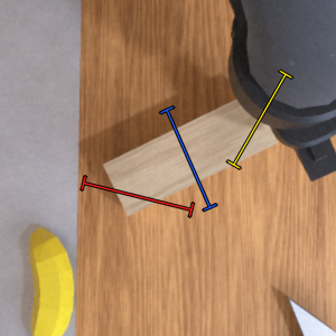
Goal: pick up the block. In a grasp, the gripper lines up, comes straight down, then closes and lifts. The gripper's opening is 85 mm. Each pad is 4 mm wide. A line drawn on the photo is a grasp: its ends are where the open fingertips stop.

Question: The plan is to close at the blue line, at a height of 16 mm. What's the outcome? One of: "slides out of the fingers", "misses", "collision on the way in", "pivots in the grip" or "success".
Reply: success
